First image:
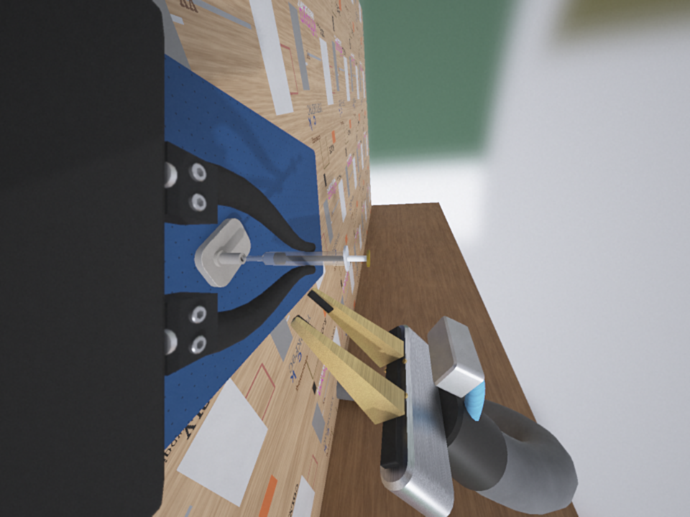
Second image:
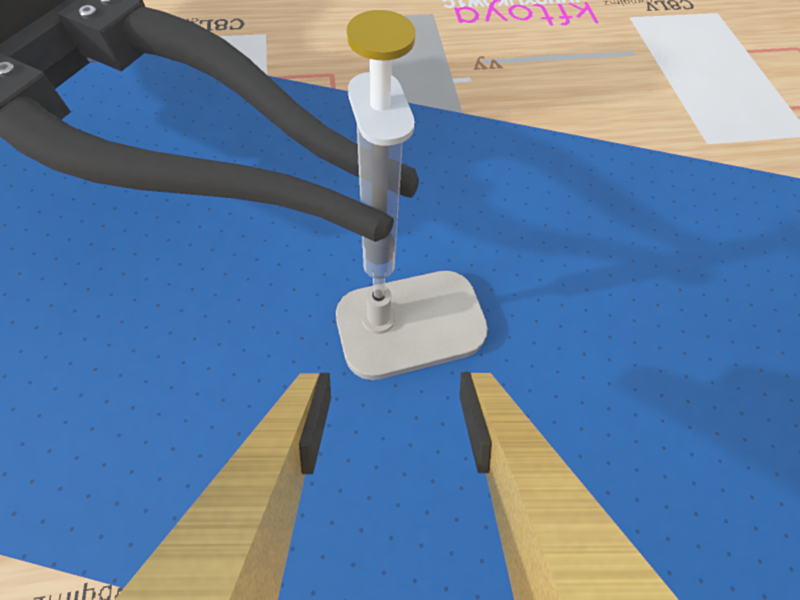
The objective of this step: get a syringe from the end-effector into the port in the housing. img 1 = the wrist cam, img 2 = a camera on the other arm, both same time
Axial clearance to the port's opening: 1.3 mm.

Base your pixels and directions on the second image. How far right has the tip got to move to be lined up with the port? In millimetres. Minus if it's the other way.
0.0
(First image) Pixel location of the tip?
[244, 258]
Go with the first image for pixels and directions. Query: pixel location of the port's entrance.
[242, 258]
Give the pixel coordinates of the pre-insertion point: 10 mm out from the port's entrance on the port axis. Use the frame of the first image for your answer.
[254, 258]
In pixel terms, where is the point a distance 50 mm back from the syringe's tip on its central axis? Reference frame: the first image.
[306, 258]
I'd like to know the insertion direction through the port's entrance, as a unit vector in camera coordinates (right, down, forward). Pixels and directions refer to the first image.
[-0.98, 0.00, 0.19]
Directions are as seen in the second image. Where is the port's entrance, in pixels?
[378, 295]
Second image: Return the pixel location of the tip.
[378, 293]
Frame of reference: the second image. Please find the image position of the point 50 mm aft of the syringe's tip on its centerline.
[379, 201]
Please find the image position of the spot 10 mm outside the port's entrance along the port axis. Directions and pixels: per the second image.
[379, 281]
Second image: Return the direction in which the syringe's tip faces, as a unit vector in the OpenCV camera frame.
[-0.04, 0.46, 0.89]
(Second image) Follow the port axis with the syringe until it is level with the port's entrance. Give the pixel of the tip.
[378, 295]
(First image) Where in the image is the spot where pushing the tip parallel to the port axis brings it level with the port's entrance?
[242, 258]
